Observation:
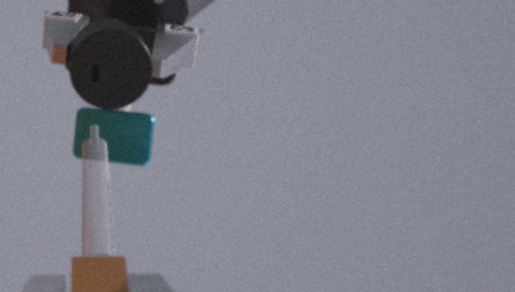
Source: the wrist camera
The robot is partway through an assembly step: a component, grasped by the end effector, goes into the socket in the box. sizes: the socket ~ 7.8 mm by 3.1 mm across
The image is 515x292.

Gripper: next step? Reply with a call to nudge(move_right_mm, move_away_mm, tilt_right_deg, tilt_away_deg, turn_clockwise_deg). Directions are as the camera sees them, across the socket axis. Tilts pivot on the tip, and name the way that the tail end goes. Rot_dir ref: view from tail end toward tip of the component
nudge(3.0, -0.6, 2, -8, 7)
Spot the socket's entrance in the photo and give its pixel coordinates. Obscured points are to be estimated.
[95, 73]
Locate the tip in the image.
[94, 133]
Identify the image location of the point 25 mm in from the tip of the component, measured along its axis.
[95, 184]
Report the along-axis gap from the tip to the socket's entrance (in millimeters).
61.0
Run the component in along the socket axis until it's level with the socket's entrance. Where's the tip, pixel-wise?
[88, 75]
